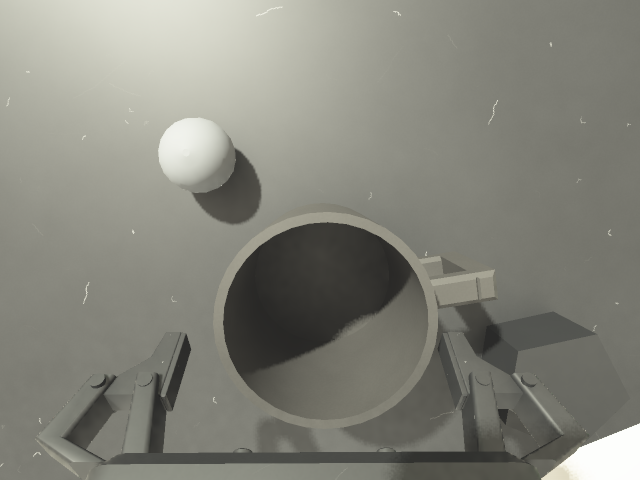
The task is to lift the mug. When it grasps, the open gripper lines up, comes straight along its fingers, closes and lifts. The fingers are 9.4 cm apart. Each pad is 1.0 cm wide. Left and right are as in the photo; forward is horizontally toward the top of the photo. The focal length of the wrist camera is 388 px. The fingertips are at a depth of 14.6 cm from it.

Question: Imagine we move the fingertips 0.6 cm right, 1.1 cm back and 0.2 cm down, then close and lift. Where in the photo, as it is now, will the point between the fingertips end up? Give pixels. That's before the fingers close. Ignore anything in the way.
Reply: [330, 366]

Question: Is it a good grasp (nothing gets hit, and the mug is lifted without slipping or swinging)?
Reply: Yes

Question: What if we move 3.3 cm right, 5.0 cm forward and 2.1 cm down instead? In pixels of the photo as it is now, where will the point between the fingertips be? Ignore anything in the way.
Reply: [395, 203]

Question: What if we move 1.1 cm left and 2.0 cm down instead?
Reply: [289, 322]
